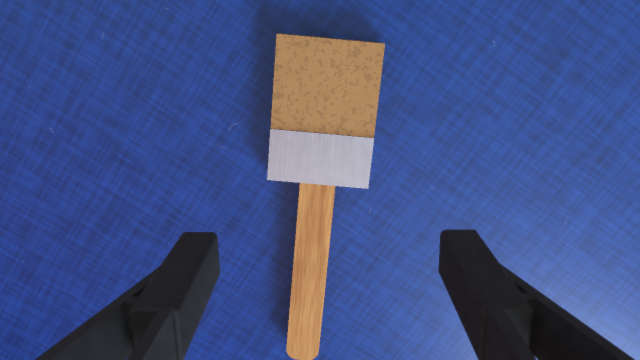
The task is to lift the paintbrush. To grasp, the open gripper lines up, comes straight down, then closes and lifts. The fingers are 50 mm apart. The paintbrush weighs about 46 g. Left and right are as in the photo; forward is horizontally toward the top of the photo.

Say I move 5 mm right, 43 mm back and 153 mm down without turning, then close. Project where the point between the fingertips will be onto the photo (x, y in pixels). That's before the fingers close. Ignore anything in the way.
(335, 209)

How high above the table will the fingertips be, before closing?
6 mm

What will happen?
It's held firmly, and lifts cleanly.

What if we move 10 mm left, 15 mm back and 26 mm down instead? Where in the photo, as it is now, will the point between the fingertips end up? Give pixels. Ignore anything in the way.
(293, 265)

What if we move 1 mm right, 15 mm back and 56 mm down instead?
(331, 225)

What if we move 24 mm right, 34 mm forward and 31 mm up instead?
(486, 131)
